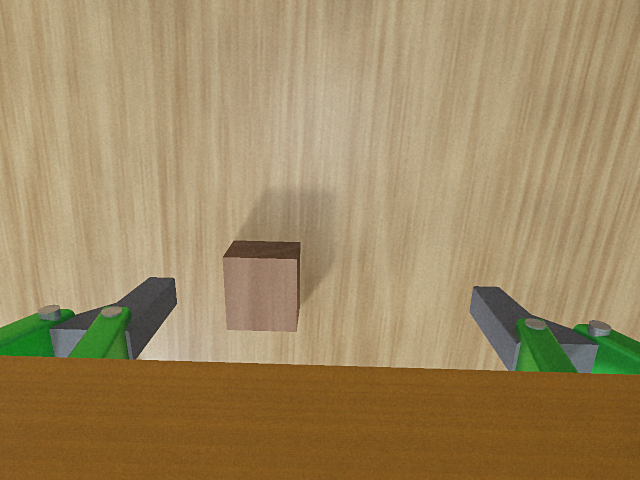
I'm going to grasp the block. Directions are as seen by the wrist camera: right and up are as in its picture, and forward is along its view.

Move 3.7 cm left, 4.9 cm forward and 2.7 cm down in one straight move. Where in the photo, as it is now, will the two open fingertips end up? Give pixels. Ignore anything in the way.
[129, 340] and [342, 347]

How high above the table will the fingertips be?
3.6 cm

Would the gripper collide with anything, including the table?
No.

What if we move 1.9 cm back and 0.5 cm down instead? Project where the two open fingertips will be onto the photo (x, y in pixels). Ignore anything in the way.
[150, 318] and [498, 328]

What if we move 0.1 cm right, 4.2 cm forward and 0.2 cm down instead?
[214, 284] and [436, 290]

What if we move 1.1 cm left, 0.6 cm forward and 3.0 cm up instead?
[148, 196] and [428, 203]
